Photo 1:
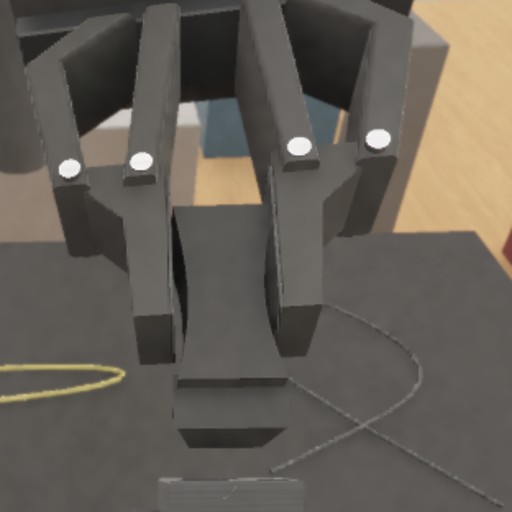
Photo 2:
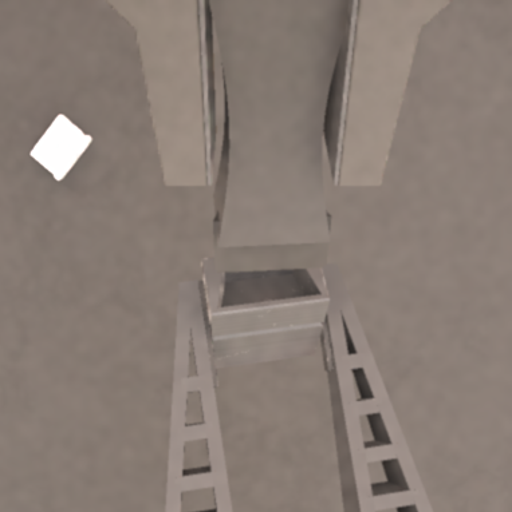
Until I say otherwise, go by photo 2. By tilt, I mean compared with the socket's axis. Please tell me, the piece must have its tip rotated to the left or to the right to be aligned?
To the left.
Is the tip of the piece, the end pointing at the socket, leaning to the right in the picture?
Yes
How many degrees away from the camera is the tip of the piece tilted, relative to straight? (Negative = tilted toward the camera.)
-20.2°
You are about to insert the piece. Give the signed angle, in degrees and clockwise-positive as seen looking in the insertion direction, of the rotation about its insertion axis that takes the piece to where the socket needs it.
-5.1°
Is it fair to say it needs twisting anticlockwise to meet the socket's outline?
Yes
